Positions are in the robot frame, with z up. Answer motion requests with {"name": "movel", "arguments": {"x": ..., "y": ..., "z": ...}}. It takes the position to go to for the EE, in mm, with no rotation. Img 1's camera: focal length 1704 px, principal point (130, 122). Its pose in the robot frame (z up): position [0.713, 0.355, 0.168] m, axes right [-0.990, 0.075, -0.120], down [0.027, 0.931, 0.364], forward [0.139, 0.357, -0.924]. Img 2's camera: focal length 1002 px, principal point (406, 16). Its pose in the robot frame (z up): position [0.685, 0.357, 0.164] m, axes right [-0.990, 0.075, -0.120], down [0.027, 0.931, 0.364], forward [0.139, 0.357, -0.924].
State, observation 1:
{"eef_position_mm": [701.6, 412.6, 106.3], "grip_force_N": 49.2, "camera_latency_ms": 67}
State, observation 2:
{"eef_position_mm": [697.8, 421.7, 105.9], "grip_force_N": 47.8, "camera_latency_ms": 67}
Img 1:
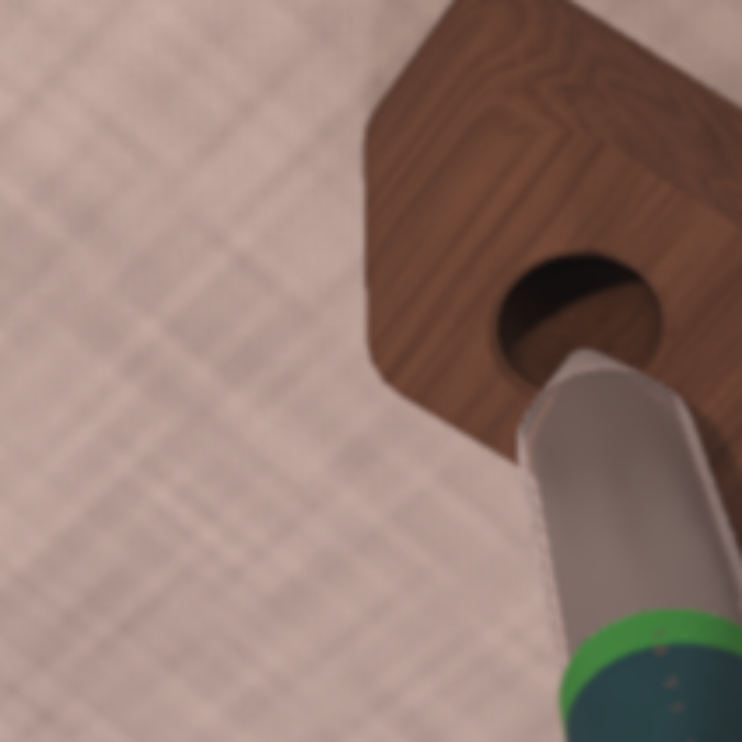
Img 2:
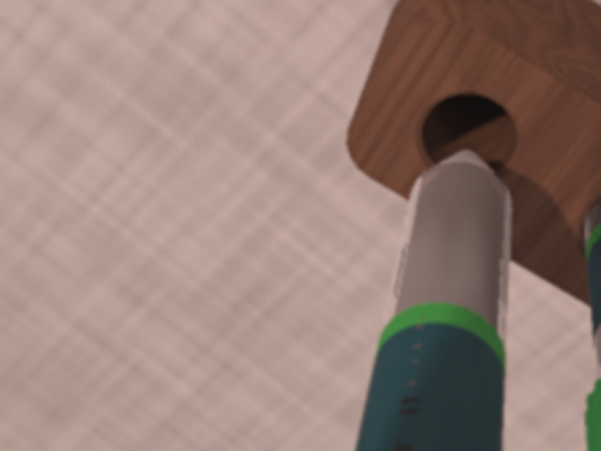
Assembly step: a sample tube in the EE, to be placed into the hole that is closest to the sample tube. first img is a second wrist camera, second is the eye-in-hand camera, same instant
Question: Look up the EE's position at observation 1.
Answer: [701.6, 412.6, 106.3]
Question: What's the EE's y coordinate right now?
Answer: 421.7 mm
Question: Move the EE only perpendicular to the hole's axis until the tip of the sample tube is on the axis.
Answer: {"name": "movel", "arguments": {"x": 697.7, "y": 420.7, "z": 105.9}}
